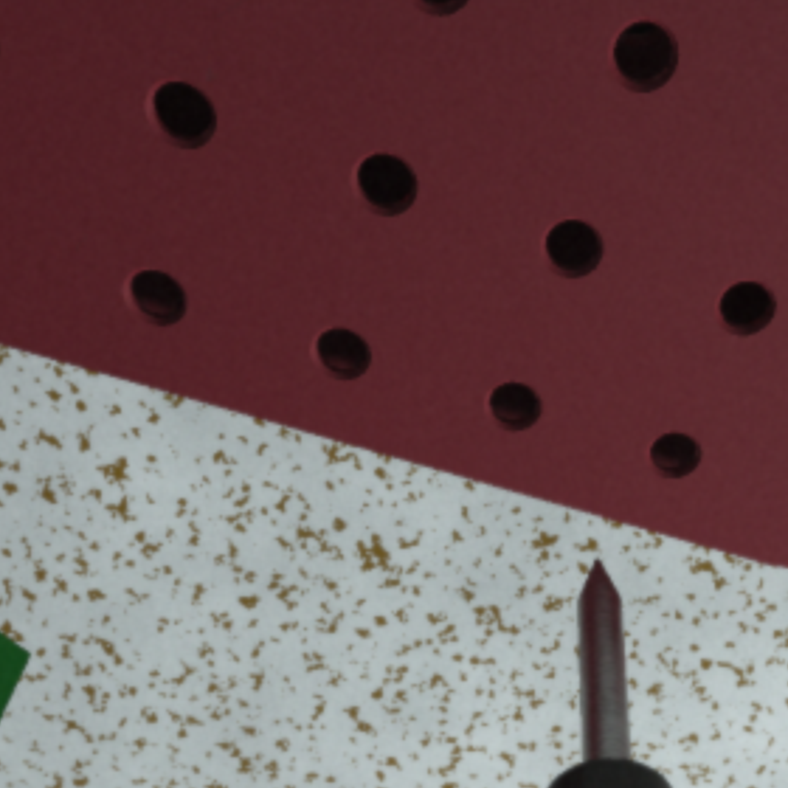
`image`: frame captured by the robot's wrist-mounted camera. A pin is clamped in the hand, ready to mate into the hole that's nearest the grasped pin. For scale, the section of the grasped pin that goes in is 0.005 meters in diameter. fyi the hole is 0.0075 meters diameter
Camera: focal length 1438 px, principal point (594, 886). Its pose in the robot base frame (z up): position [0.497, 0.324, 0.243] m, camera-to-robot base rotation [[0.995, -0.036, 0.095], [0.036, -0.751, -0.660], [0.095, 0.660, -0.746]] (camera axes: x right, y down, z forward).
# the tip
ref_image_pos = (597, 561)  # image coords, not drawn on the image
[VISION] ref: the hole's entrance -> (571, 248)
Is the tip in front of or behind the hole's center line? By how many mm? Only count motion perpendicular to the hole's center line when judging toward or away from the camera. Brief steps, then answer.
Tip at (597, 561), hole at (571, 248)
Gap along the axis ≈ 65.6 mm
Pushed straight in, it lands at (584, 256)
Its miss has a component of 8.5 px away from the viewer
Scale that way ≈ 6.84 px/mm
Offset = 8.5 / 6.84 = 1.2 mm
So: 1.2 mm behind
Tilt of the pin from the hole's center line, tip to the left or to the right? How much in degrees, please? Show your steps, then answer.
Tip at (597, 561)
30 mm back along its center line: (606, 748)
If it were straight, that would be at (605, 757)
The difference has a component of 1.0 px to the right
At about 10.02 px/mm, that's 1.0 / 10.02 = 0.1 mm
Its back end leans asin(0.1 / 30) = 0° that way
So: 0 deg
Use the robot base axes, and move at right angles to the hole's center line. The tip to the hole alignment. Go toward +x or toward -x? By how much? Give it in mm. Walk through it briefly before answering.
Move to the right ≈ -1.8 mm, along [0.99, 0.07, 0.07]
Move away from the viewer ≈ -1.2 mm, along [0.08, -0.98, -0.19]
x: -1.8 × 0.99 + -1.2 × 0.08 = -1.9 mm
So: 1.9 mm -x
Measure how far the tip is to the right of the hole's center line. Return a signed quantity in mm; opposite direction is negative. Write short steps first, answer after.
Tip at (597, 561), hole at (571, 248)
Gap along the axis ≈ 65.6 mm
Pushed straight in, it lands at (584, 256)
Its miss has a component of 12.8 px to the right
Scale that way ≈ 7.13 px/mm
Offset = 12.8 / 7.13 = 1.8 mm
So: 1.8
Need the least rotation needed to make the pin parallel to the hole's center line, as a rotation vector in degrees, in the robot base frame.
[2, 0, 0]
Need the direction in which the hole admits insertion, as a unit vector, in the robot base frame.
[0.06, 0.19, -0.98]
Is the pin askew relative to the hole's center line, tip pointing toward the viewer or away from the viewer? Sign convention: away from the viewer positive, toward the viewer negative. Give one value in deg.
2
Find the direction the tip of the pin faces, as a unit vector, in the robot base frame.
[0.06, 0.15, -0.99]
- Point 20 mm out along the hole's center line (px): (574, 327)
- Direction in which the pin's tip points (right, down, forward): [-0.03, -0.77, 0.64]
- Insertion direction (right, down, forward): [-0.03, -0.79, 0.61]
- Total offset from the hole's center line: 2.2 mm
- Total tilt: 2 deg
